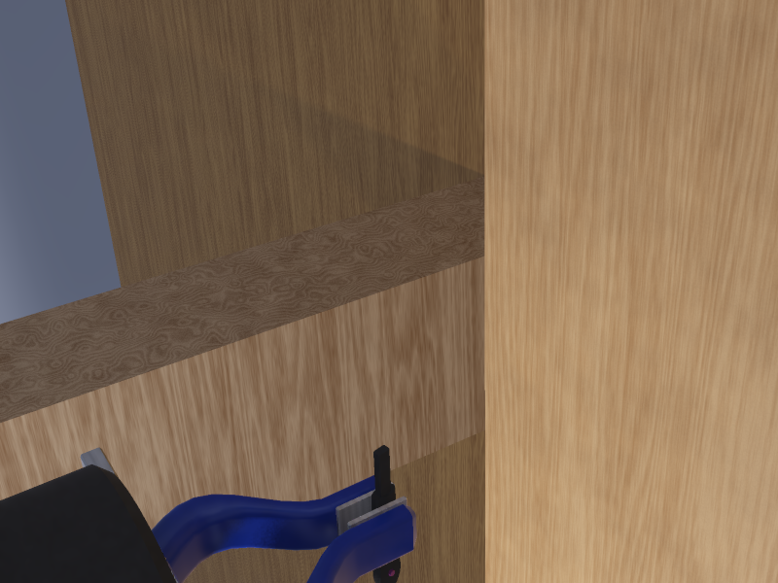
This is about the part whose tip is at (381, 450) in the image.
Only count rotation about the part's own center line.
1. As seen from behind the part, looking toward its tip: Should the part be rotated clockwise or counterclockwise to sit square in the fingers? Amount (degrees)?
Counterclockwise, 12°
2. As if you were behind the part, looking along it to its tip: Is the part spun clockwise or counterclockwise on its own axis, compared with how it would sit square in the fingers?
Clockwise
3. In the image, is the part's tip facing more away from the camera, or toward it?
Toward
